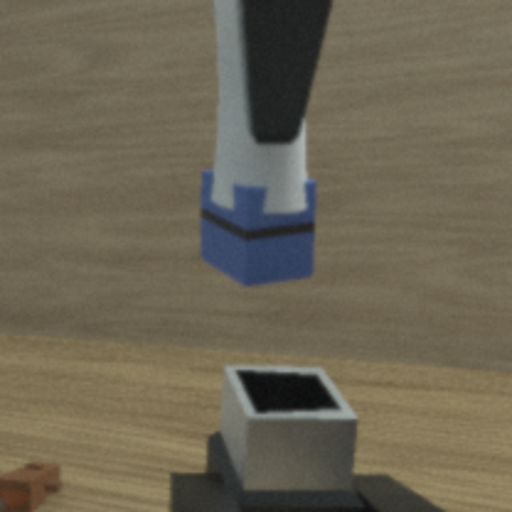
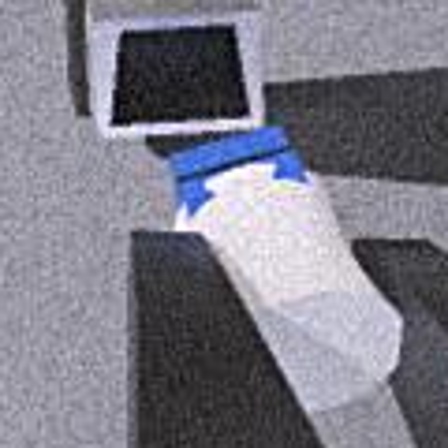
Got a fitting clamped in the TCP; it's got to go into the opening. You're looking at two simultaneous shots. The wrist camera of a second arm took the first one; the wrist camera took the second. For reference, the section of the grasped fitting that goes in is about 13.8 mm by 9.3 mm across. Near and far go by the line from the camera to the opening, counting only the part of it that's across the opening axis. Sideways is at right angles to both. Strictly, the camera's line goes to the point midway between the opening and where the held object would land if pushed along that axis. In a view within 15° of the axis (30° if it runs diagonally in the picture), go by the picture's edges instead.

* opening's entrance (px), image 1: [286, 390]
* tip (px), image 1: [257, 269]
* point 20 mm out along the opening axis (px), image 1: [297, 241]
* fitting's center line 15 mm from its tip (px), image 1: [259, 149]
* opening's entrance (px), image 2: [178, 75]
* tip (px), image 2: [234, 178]
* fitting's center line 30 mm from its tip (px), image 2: [303, 331]
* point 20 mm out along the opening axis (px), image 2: [209, 140]
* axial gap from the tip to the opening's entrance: 17.0 mm
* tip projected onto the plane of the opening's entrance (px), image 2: [205, 120]
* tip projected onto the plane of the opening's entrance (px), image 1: [248, 398]
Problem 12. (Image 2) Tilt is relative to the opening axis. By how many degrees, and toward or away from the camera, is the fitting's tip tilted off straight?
2.2 degrees, toward the camera.
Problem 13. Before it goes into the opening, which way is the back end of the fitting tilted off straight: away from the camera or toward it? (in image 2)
The back end is tilted 2.2° away from the camera.
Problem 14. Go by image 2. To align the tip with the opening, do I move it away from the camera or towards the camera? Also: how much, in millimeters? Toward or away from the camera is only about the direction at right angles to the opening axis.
towards, 6.1 mm
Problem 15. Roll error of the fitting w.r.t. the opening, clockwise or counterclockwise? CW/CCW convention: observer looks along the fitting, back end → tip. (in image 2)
counterclockwise
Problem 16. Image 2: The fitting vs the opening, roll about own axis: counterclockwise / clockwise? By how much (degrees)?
counterclockwise, 14.0°
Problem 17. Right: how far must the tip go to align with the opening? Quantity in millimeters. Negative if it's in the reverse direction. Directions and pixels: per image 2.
-0.5
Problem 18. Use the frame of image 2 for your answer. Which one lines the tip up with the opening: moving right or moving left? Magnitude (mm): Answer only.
left, 0.5 mm
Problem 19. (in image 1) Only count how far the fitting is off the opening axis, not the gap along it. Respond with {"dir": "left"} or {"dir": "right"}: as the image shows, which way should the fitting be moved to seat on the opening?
{"dir": "right"}
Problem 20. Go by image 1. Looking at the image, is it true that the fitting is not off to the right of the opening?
Yes
